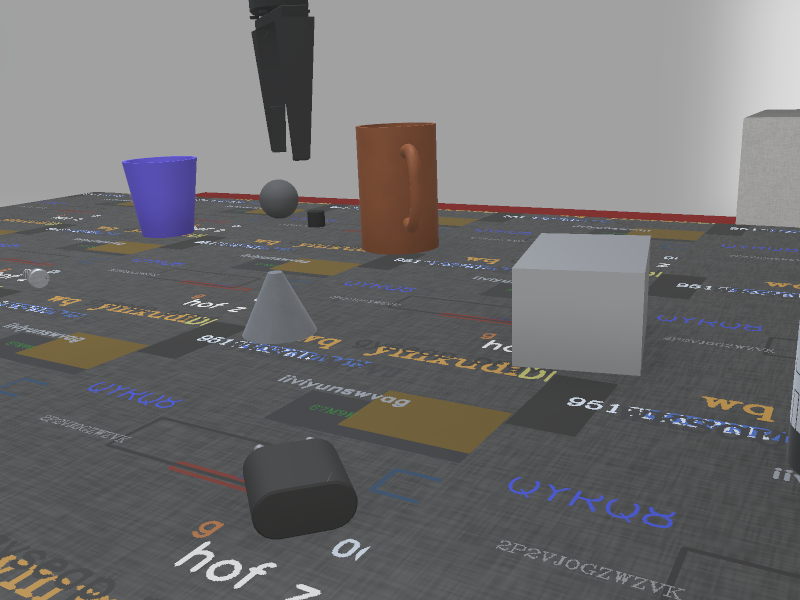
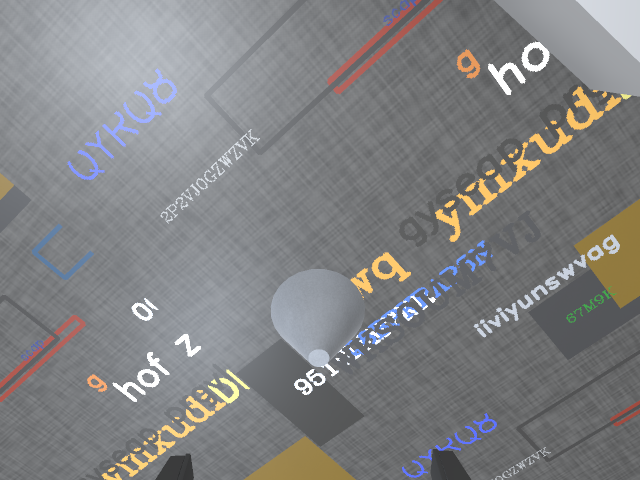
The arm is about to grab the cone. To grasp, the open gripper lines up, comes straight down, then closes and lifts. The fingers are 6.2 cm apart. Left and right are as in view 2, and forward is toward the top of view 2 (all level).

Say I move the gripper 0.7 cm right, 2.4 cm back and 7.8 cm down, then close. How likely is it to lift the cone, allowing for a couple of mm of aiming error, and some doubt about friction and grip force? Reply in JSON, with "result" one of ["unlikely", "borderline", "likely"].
{"result": "unlikely"}

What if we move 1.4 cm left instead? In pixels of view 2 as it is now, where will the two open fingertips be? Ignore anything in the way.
[137, 465] and [376, 461]

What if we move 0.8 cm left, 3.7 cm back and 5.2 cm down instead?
[213, 429] and [373, 426]
